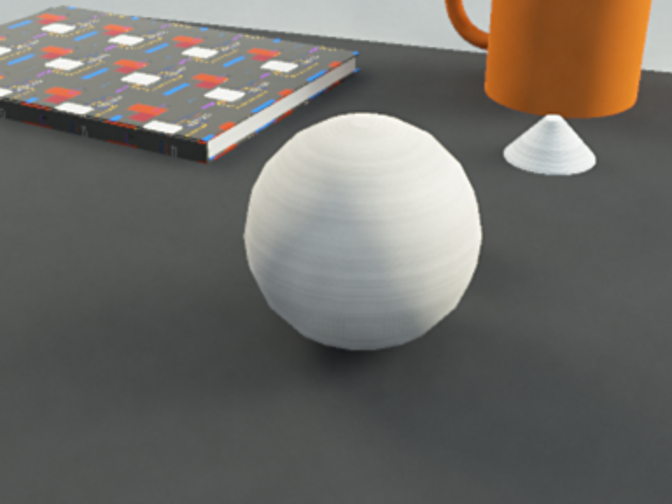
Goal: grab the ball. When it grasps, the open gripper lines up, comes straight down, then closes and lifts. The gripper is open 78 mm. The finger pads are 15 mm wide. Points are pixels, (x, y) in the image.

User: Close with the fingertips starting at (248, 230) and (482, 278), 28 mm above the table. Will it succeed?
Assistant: Yes
